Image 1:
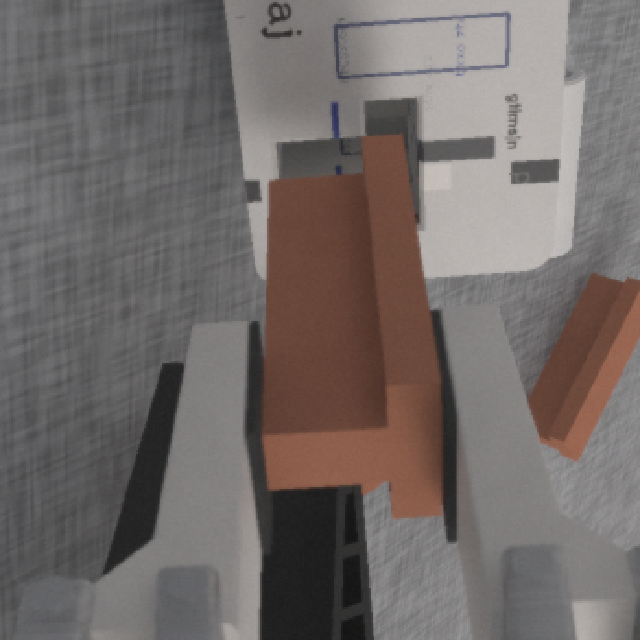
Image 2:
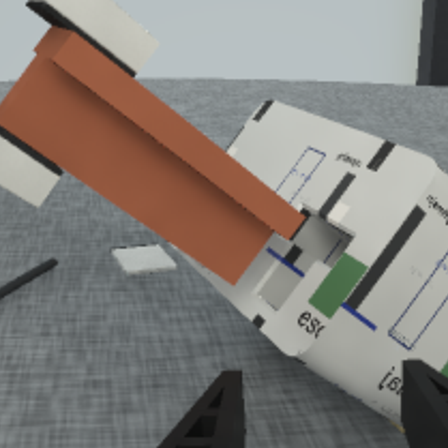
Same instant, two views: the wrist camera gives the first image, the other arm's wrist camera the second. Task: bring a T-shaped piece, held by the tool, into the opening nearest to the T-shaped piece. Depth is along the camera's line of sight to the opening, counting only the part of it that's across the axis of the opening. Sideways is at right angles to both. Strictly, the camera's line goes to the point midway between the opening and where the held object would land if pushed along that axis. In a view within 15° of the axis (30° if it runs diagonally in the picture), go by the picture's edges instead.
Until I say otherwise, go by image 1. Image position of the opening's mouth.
(348, 169)

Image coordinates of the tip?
(337, 199)

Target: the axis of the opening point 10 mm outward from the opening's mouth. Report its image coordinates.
(350, 195)

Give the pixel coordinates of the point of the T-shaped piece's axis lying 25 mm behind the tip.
(342, 272)

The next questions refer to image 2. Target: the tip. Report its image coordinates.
(254, 241)

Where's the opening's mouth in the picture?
(295, 260)

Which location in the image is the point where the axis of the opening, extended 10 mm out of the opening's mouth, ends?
(270, 241)

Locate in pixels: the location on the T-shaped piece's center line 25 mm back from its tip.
(184, 189)

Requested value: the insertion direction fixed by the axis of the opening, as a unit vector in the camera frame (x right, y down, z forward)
[0.68, 0.49, 0.55]

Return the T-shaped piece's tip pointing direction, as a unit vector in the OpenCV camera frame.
[0.68, 0.49, 0.55]

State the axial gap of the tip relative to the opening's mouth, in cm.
1.3

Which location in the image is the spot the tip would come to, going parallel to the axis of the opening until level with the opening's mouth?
(287, 266)

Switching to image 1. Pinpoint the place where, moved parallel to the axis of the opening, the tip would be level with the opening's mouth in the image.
(335, 165)

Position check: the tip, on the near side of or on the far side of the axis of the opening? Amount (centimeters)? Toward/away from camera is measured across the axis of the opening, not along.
0.1 cm to the near side

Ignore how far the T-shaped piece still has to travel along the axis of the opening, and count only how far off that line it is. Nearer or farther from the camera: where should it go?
farther

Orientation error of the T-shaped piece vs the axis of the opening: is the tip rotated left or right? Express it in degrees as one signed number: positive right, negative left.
0

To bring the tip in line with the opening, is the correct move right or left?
right

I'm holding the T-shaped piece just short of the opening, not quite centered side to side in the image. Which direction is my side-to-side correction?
Rightward.

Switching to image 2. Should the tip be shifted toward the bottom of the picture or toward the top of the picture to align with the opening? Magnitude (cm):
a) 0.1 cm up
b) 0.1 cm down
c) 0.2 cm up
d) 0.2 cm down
c

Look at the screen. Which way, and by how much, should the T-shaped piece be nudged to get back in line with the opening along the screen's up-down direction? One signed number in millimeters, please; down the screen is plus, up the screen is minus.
-2 mm
